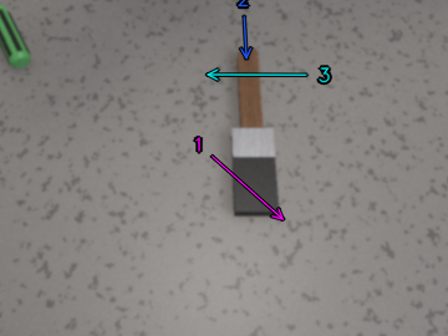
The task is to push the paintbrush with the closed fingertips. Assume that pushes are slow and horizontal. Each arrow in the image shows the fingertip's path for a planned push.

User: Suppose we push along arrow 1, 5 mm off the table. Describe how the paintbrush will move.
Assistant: It slides, and turns counterclockwise by about 25° (seen from above).
